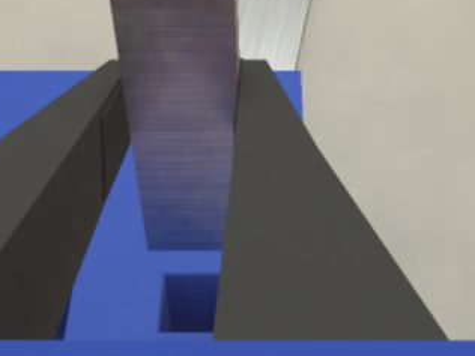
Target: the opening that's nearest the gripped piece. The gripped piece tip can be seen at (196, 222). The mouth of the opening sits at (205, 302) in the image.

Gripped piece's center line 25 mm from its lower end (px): (190, 152)
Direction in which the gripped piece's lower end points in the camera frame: [0.00, 0.75, 0.66]
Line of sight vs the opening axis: 30°
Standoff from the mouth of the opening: 31 mm
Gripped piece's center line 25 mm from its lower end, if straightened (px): (190, 148)
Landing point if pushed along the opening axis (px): (202, 300)
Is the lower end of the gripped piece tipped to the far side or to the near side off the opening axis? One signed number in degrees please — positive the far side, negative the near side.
+2
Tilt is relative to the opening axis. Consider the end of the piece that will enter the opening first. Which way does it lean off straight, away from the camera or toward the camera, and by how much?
Away from the camera, 2°
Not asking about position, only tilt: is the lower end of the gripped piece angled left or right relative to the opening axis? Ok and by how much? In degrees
0°
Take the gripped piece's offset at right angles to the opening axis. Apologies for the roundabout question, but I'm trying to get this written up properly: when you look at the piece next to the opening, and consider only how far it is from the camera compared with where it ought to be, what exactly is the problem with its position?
It's too far from the camera
